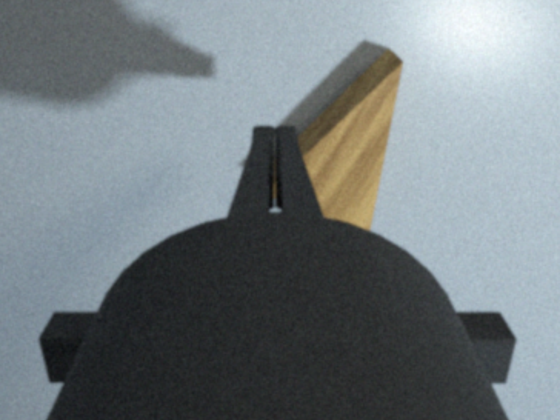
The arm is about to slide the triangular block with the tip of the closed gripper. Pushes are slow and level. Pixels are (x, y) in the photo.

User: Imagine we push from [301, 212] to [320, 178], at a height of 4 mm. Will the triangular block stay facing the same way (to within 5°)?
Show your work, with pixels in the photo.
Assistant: In the photo, it goes mostly up.
The center of mass is at [340, 155]. Projected to the push's height, it's at [338, 148].
The push's line passes through the center of mass.
Pushing up, through the center of mass, slides it with almost no turn.
Answer: Yes
